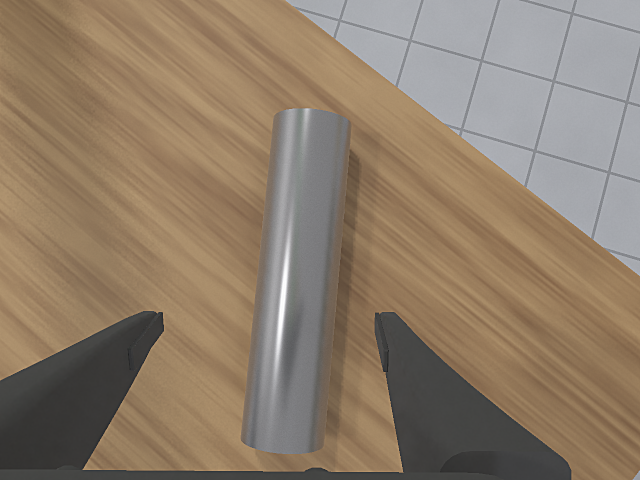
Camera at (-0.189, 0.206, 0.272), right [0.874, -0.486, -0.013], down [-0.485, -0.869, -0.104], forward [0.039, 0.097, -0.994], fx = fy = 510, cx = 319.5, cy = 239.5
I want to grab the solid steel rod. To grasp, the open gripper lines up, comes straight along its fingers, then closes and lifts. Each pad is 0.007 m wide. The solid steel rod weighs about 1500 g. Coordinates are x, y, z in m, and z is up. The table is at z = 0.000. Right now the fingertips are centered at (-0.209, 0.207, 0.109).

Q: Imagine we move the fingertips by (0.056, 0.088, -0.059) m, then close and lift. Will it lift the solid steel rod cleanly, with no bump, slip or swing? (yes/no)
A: no

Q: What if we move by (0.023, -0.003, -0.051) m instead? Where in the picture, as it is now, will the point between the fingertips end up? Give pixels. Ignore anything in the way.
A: (333, 294)

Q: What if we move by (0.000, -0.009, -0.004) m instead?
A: (282, 344)

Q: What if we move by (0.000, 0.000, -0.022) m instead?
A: (275, 318)

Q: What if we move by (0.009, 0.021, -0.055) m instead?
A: (279, 261)
